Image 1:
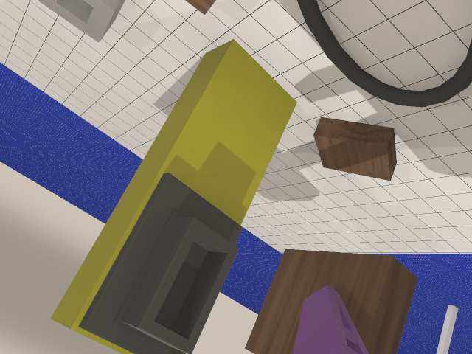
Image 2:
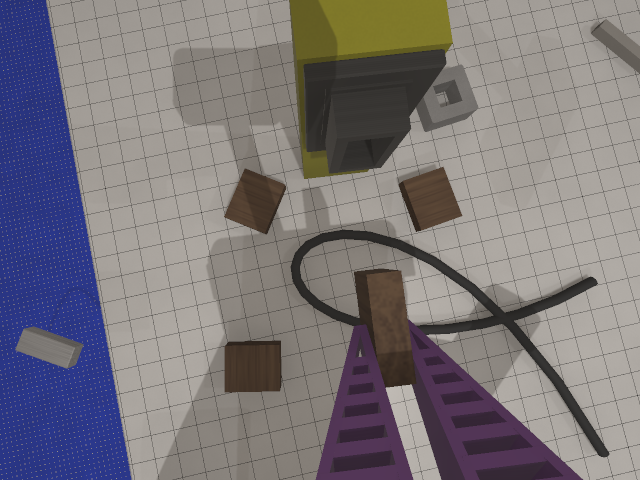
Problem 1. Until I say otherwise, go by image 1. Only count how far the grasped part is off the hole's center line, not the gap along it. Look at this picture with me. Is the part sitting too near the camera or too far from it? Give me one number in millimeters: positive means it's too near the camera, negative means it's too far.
-1.3 mm
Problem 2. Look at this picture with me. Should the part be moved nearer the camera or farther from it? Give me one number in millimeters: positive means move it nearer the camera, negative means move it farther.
+1.3 mm
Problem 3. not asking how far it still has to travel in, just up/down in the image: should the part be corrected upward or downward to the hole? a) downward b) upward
b
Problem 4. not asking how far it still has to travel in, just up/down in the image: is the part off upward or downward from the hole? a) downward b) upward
a
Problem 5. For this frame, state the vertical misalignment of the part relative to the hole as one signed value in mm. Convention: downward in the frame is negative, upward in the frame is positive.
-1.1 mm
